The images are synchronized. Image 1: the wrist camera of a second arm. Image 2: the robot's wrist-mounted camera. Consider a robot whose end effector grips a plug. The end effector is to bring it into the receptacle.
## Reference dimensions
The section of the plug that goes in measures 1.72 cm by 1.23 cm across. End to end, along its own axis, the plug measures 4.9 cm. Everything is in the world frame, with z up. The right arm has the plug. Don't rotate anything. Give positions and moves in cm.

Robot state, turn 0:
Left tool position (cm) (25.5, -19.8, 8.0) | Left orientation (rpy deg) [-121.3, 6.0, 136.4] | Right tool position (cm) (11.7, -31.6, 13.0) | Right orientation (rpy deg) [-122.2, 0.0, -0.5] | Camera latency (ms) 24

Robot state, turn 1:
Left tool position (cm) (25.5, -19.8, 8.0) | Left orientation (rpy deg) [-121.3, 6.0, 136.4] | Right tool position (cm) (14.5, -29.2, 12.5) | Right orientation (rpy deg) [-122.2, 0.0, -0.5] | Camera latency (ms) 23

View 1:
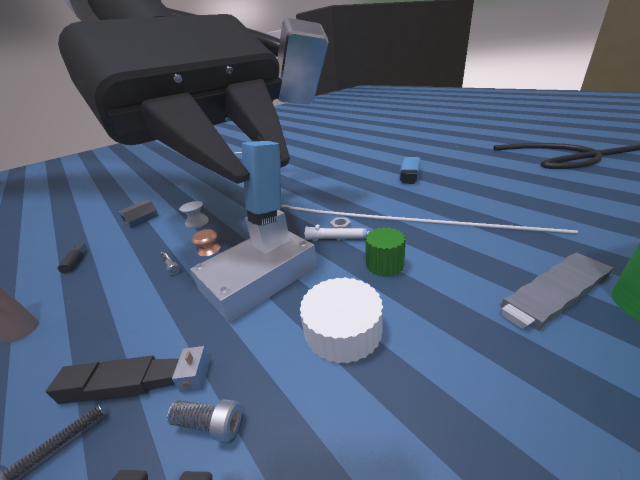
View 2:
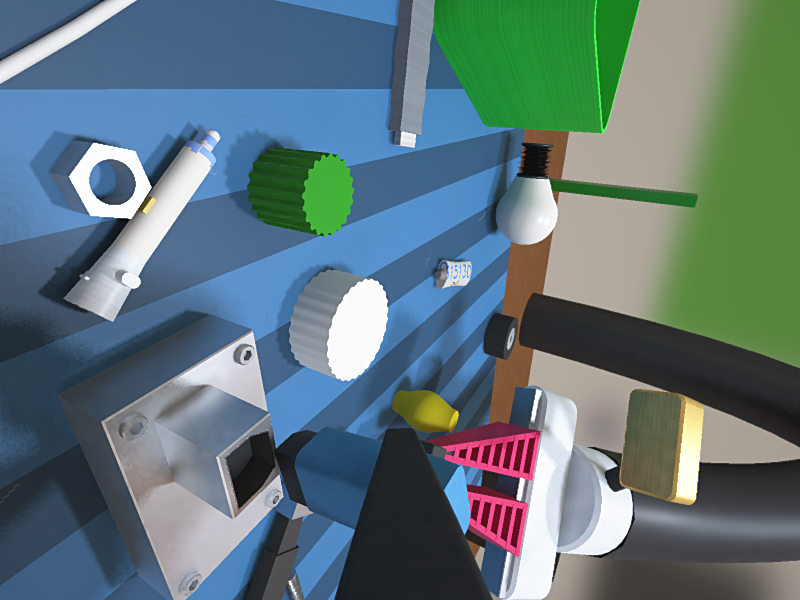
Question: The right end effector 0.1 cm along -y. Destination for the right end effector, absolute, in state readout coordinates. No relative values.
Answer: (14.5, -29.3, 12.5)
